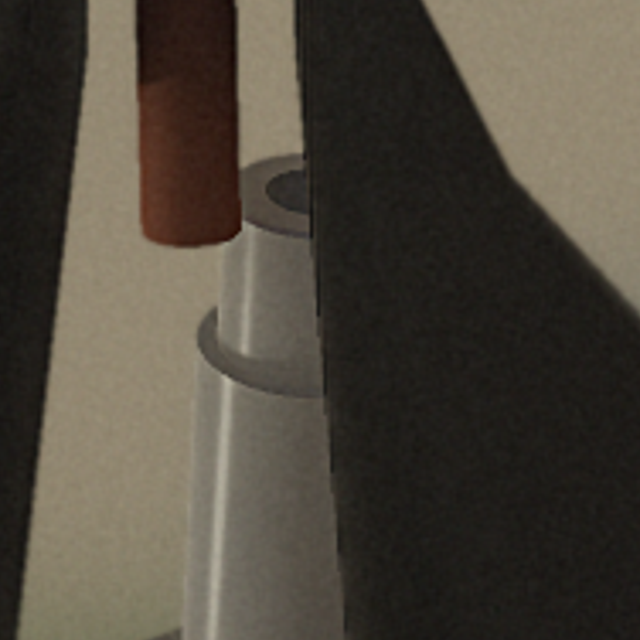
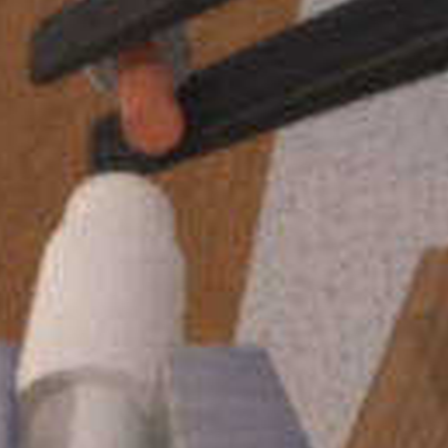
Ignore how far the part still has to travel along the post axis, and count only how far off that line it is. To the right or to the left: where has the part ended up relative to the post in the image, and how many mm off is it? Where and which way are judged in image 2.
To the left, 4.8 mm

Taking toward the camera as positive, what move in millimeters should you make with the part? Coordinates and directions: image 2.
9.6 mm

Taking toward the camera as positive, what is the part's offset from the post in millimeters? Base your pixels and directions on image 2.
-9.6 mm

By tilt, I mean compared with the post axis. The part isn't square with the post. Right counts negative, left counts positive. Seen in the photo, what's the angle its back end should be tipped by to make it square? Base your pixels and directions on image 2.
-7°

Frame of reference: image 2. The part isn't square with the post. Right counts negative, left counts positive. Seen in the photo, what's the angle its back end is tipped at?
7°
